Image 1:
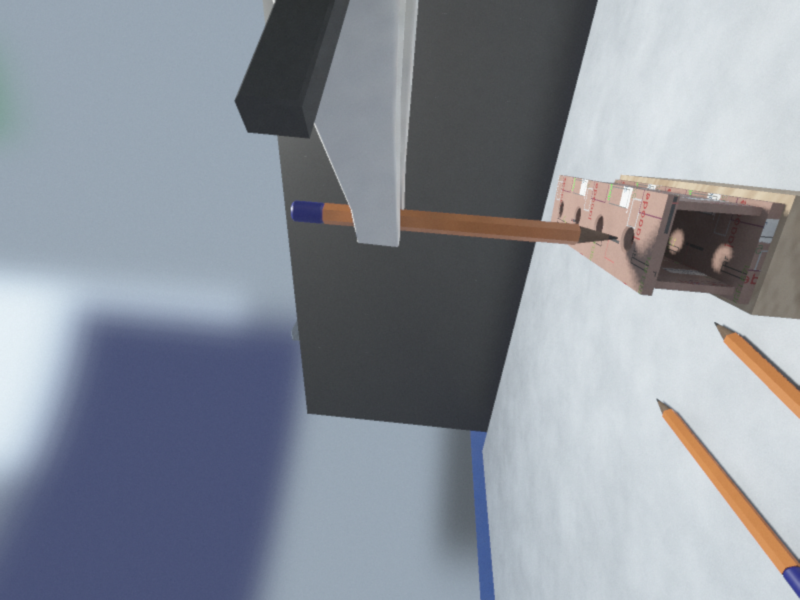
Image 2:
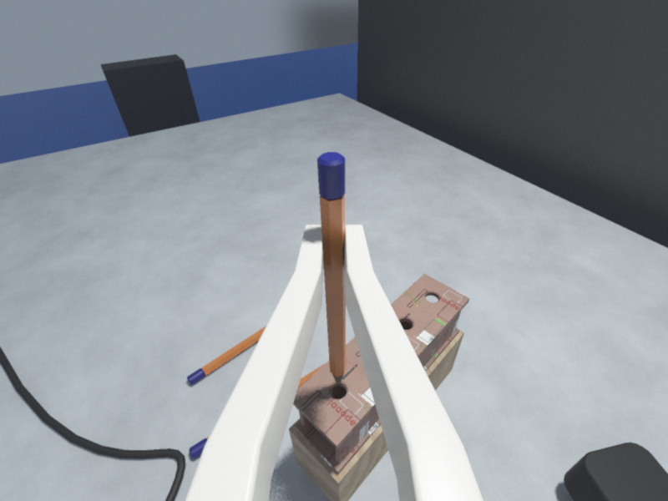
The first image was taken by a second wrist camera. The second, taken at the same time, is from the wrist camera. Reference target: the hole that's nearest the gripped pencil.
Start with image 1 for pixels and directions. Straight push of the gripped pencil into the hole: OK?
Yes. It's lined up and straight, so push it straight in.
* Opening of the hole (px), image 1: (627, 239)
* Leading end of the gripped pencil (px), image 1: (617, 238)
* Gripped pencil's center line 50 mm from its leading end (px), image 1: (495, 227)
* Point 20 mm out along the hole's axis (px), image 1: (577, 234)
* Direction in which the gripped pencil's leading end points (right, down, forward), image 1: [0.99, 0.09, -0.04]
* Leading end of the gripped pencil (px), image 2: (338, 386)
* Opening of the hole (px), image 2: (338, 390)
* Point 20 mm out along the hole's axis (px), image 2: (337, 370)
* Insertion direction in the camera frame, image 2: [0.03, 0.77, 0.64]
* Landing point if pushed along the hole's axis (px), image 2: (338, 389)
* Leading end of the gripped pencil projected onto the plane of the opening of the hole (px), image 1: (626, 238)
